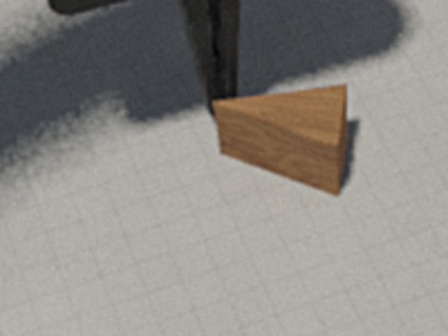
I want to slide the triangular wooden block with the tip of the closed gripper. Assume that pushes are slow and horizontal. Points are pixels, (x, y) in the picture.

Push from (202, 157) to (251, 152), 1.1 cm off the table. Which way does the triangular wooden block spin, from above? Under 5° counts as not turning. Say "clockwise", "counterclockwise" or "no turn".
clockwise
